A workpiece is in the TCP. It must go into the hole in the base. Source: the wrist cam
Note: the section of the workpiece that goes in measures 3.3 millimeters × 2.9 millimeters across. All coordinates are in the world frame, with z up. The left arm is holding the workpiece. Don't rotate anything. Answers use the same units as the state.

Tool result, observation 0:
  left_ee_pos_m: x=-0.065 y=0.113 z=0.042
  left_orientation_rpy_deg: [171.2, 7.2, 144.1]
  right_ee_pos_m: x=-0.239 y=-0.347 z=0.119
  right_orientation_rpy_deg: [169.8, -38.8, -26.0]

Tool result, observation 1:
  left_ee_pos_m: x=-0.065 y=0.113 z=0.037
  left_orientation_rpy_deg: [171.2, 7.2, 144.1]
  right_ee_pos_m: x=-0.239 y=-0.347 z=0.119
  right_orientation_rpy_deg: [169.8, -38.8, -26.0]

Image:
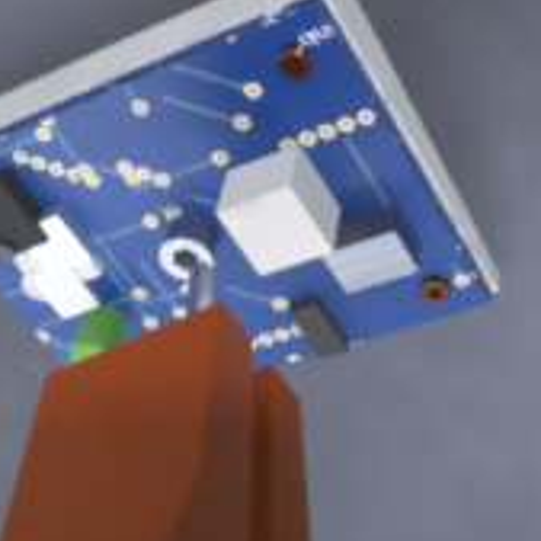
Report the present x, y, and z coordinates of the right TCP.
x=-0.239 y=-0.347 z=0.119
